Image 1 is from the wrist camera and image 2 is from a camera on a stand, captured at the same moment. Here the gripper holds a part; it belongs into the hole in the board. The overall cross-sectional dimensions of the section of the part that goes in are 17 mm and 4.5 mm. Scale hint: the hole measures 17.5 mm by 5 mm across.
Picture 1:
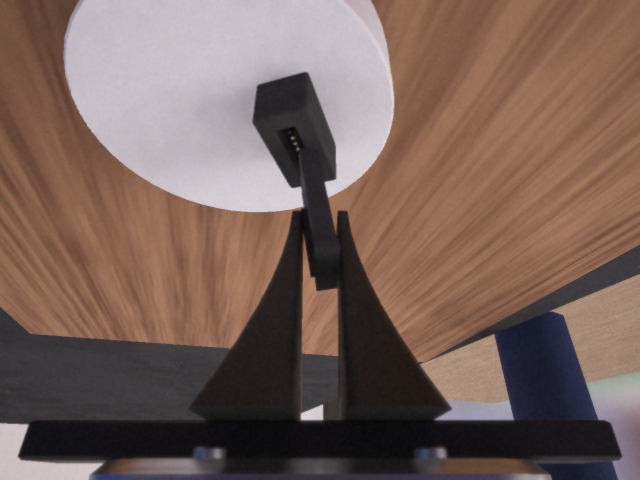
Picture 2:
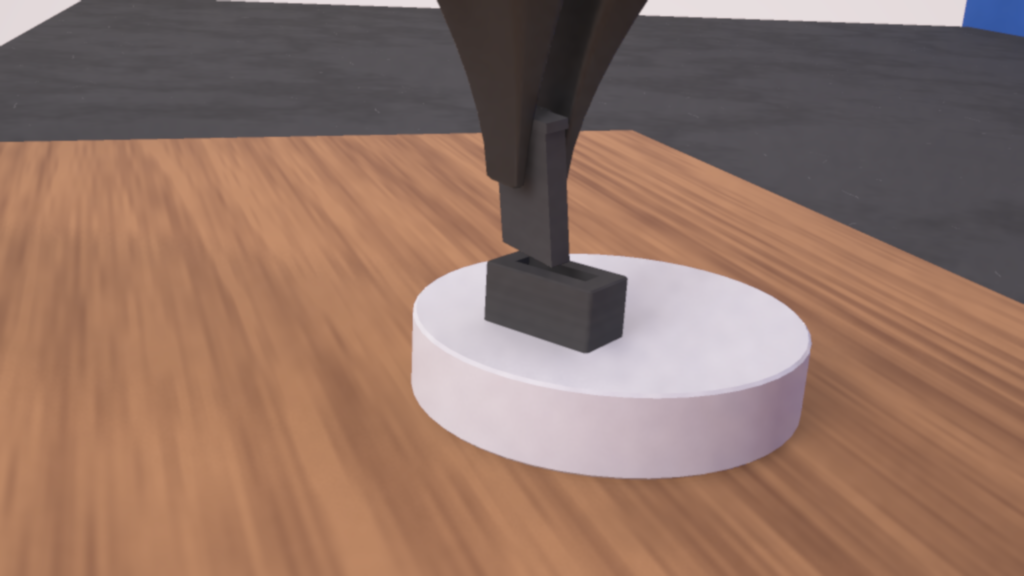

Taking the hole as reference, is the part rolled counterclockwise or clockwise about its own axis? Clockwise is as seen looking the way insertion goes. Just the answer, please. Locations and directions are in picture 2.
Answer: clockwise
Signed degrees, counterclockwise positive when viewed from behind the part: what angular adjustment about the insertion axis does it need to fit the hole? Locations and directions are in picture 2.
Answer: +17.2
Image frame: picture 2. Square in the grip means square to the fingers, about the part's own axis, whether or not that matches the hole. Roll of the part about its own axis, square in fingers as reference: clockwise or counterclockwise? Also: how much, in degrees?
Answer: counterclockwise, 0.1 degrees
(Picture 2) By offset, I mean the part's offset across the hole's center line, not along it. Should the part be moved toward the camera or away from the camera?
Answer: toward the camera
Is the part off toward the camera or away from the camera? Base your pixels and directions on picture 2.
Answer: away from the camera
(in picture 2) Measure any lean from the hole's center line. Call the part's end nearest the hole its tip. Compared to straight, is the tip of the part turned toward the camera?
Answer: No
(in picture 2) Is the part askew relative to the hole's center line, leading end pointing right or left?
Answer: right
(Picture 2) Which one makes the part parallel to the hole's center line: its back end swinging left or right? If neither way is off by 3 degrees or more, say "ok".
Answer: right
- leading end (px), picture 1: [308, 171]
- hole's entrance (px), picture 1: [297, 153]
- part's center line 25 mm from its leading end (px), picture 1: [324, 253]
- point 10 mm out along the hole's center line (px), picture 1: [296, 184]
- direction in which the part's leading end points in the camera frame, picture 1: [-0.15, -0.83, 0.54]
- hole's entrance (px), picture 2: [556, 268]
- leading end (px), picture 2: [535, 252]
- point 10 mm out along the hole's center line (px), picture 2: [559, 220]
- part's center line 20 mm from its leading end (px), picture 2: [530, 157]
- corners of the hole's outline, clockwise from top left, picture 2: [514, 261], [529, 256], [599, 275], [585, 281]
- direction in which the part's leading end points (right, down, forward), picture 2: [0.06, 0.90, 0.43]
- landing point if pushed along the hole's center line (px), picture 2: [534, 264]
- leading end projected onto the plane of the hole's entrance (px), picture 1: [308, 163]
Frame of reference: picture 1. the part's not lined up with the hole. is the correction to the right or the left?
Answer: to the left
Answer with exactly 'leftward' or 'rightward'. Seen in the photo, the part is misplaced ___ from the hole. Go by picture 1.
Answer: rightward
